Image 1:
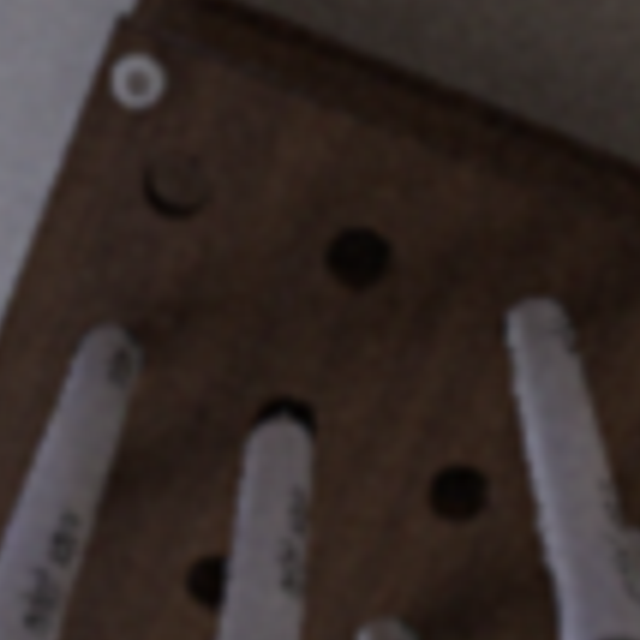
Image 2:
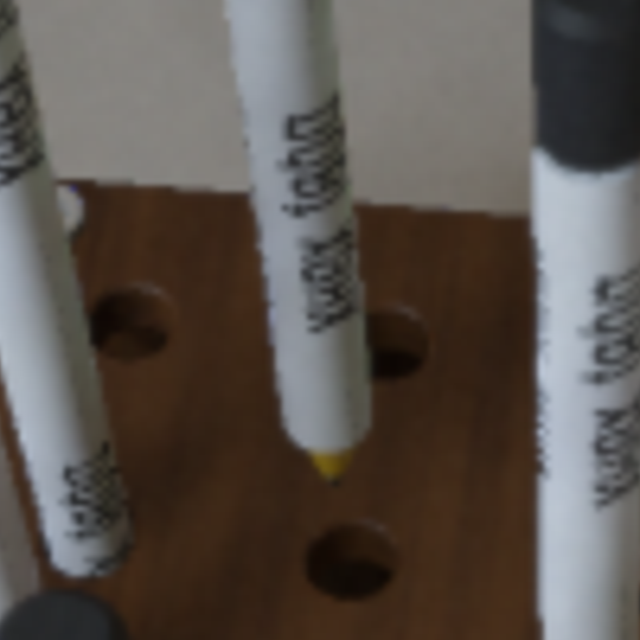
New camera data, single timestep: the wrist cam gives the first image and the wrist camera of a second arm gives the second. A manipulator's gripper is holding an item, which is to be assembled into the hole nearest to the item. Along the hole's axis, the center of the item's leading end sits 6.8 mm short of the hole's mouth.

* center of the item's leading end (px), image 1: (284, 419)
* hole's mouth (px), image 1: (287, 426)
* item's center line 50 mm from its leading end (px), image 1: (264, 599)
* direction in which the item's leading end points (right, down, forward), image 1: [0.06, -0.31, 0.95]
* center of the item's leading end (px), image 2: (335, 483)
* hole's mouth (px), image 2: (352, 559)
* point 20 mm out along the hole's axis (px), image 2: (337, 432)
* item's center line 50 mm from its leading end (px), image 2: (292, 113)
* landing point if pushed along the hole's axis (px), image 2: (340, 525)
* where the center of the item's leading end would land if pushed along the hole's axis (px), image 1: (286, 399)
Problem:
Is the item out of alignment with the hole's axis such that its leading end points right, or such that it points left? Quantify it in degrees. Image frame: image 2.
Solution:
0°
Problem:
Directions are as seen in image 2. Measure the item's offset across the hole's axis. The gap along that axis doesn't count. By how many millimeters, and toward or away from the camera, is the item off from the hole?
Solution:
4 mm away from the camera.
